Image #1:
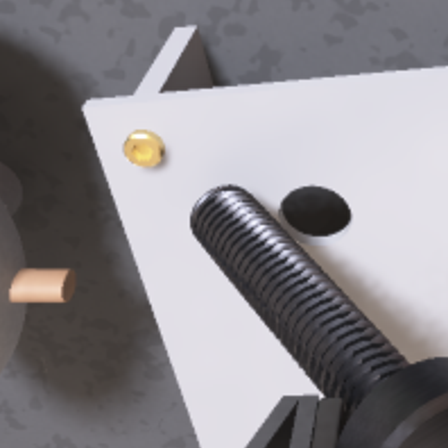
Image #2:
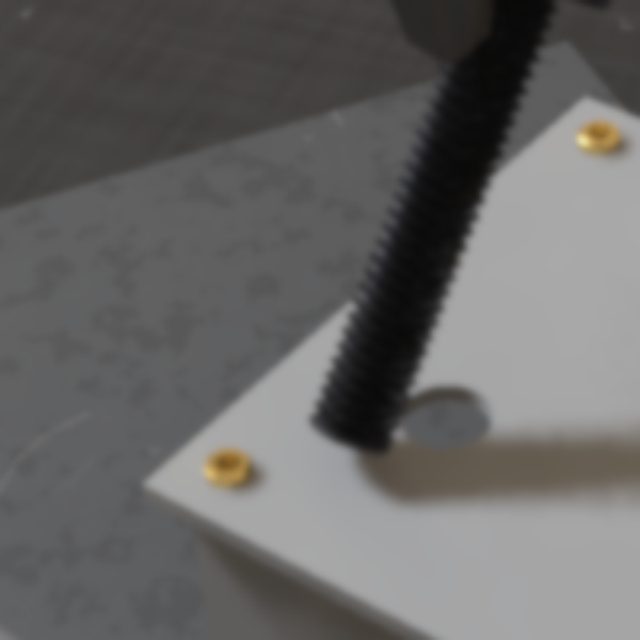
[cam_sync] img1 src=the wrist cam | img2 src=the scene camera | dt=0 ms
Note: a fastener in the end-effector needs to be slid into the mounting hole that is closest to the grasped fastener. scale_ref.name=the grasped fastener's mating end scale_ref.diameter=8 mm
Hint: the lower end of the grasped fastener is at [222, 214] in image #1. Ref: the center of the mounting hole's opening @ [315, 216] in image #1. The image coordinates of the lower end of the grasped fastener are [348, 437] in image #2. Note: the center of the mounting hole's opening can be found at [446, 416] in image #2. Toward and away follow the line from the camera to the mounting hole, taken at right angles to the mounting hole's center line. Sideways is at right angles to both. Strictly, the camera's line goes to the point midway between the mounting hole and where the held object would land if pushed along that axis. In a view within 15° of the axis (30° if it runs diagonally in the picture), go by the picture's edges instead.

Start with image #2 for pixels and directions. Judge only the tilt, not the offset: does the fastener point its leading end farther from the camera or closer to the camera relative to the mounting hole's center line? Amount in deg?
26° closer
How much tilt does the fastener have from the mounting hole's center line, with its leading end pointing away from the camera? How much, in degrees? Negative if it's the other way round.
-26
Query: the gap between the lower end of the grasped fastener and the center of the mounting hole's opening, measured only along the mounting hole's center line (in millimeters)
3.0
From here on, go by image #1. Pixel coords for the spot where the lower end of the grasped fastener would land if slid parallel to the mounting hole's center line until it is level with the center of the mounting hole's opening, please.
[227, 199]
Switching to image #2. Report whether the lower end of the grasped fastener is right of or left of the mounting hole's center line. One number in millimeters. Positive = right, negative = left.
-8.8
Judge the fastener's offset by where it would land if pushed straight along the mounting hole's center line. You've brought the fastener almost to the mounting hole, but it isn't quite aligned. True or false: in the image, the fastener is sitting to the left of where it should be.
True
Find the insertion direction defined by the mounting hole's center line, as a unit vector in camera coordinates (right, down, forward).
[0.04, 0.61, 0.79]
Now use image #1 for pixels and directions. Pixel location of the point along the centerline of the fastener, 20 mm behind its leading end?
[300, 303]
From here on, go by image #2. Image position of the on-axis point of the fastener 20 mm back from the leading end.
[429, 223]
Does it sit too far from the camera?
No.
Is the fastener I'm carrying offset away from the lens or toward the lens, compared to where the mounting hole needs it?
It's offset toward the lens.
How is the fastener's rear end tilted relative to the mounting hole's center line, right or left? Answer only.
right
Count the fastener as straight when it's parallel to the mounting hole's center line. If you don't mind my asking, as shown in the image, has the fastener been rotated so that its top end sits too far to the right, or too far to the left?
Its top end sits 24° too far to the right.
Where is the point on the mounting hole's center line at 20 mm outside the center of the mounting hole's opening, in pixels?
[439, 238]
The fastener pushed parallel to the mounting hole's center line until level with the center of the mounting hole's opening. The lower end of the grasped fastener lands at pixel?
[350, 462]
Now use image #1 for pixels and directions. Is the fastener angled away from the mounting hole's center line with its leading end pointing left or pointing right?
left
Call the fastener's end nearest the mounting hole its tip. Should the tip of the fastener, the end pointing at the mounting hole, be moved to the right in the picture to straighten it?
Yes
